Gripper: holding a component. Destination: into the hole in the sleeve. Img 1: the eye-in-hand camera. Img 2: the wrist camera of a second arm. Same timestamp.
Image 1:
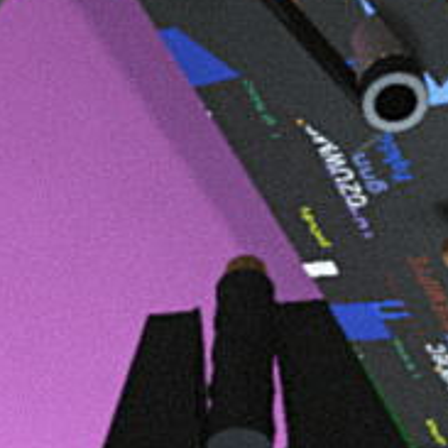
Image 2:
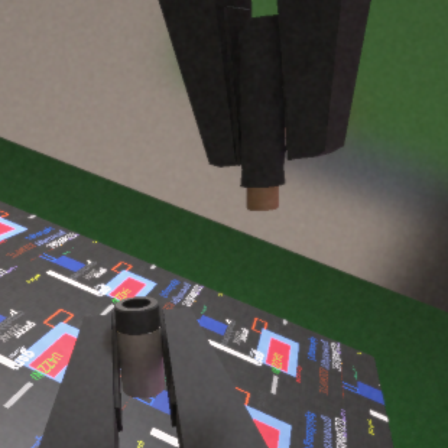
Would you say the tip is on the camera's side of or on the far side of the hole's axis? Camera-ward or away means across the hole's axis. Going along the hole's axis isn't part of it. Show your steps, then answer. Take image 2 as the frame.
Image 2: tip at (262, 208), hole at (136, 303)
Image 1: tip at (246, 270), hole at (395, 103)
Let g be the gap along the axis, d the offset away from image 2's camera, and s the offset to the right in image 2
s ≈ 30.4 mm
In image 2 it looks 18.7 mm out along the axis: 0.94 g + 0.34 d - 0.04 s = 18.7
In image 1 it looks 20.5 mm out along the axis: 0.5 g + 0.79 d + 0.36 s = 20.5
Solving: g = 21.8 mm, d = -1.7 mm
=> camera's side
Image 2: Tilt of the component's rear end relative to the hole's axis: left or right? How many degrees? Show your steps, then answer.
Tip at (262, 208)
30 mm back along its center line: (262, 60)
If it were straight, that would be at (263, 60)
The difference has a component of 0.4 px left
At about 5.06 px/mm, that's 0.4 / 5.06 = 0.1 mm
Its rear end leans asin(0.1 / 30) = 0° that way
=> 0°
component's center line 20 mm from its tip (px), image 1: (243, 357)
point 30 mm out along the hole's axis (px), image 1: (415, 208)
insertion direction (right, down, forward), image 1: [0.04, -0.69, 0.73]
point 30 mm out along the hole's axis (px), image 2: (125, 180)
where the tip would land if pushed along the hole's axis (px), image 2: (262, 299)
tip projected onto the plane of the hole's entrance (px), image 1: (249, 194)
